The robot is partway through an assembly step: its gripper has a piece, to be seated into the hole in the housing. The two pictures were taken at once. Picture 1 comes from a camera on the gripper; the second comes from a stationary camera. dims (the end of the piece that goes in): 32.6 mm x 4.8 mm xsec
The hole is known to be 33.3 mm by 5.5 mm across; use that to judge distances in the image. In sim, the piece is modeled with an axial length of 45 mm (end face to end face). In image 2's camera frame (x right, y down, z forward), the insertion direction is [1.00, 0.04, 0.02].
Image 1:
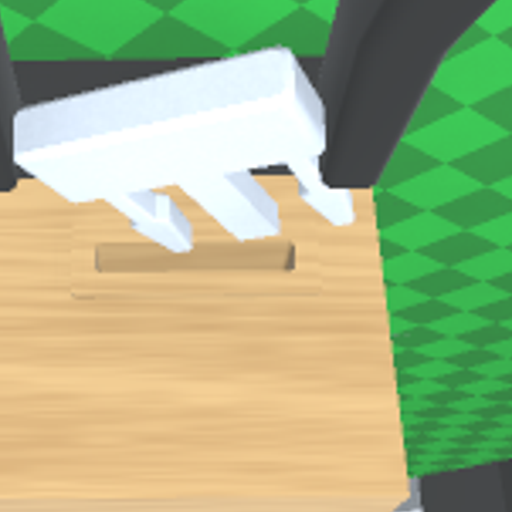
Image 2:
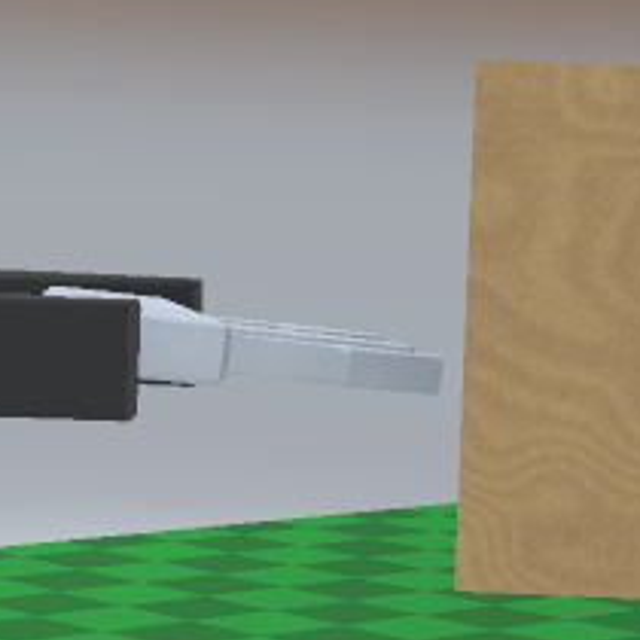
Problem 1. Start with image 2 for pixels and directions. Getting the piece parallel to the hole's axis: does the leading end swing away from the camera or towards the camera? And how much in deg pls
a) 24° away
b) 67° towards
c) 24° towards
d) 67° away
c

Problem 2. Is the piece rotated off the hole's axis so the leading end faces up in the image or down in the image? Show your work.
Leading end at [406, 364]
30 mm back along its center line: [183, 339]
If it were straight, that would be at [178, 354]
The difference has a component of 14.2 px up in the image
At about 7.73 px/mm, that's 14.2 / 7.73 = 1.8 mm
Its rear end leans asin(1.8 / 30) = 3° that way, so its leading end points down in the image
Final answer: Down

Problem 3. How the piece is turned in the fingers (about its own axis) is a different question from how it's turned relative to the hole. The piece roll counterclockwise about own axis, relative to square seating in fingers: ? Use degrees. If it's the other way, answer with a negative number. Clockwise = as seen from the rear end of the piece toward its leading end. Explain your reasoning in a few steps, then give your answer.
Across its leading end, its midline runs from [404, 382] to [409, 345]
Square in the fingers, that would run from [403, 382] to [409, 345]
So it's rolled about 1° counterclockwise
Final answer: 1

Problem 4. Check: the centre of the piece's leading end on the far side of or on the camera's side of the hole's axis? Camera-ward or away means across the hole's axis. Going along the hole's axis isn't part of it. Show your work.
Image 2: leading end at [406, 364], hole at [493, 374]
Image 1: leading end at [259, 223], hole at [195, 256]
Let g be the gap along the axis, d the offset away from image 2's camera, and s the offset downward in image 2
s ≈ -0.9 mm
In image 2 it looks 11.5 mm out along the axis: 1.0 g - 0.06 d = 11.5
In image 1 it looks 9.7 mm across the axis (right is positive): 0.99 d - 0.17 s = 9.7
Solving: g = 12.1 mm, d = 9.6 mm
Final answer: Far side
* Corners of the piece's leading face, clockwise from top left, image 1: [172, 225], [351, 193], [354, 222], [173, 253]
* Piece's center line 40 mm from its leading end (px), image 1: [157, 120]
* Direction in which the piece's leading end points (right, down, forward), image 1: [0.41, 0.32, 0.85]
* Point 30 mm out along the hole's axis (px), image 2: [259, 364]
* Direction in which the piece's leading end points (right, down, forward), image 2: [0.90, 0.12, 0.41]
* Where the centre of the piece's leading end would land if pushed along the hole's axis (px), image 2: [498, 368]
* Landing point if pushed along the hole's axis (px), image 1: [253, 255]

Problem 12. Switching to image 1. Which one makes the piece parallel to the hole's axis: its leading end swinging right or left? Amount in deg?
Left, 22°
